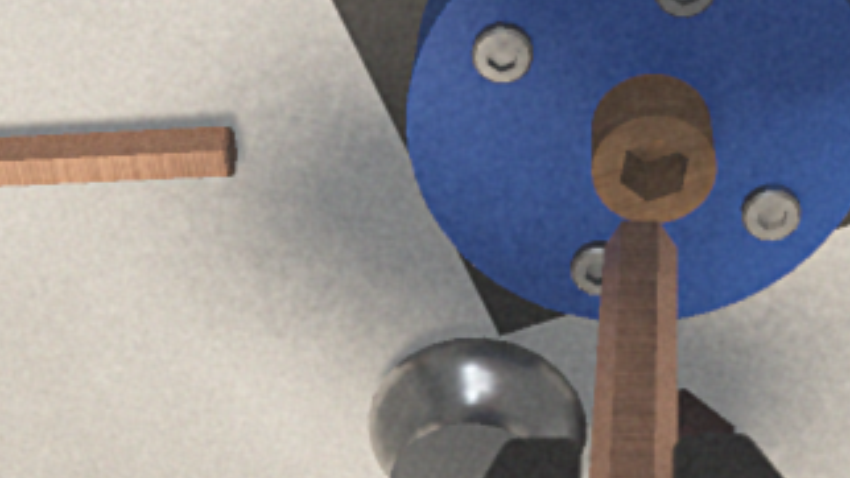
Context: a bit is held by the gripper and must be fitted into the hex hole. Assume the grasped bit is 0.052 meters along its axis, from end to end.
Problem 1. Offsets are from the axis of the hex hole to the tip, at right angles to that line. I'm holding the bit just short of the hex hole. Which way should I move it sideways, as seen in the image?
Right.
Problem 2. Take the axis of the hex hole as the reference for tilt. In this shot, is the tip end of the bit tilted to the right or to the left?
It's tilted to the right.
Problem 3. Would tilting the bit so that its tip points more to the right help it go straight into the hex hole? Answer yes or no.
no
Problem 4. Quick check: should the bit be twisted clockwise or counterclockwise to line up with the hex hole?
counterclockwise
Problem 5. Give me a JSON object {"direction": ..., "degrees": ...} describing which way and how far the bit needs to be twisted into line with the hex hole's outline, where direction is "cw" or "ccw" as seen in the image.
{"direction": "ccw", "degrees": 19.9}
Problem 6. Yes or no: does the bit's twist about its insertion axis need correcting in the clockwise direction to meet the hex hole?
No
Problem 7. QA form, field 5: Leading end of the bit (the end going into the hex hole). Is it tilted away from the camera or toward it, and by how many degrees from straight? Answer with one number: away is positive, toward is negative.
1.8°
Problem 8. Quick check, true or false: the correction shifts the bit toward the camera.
False
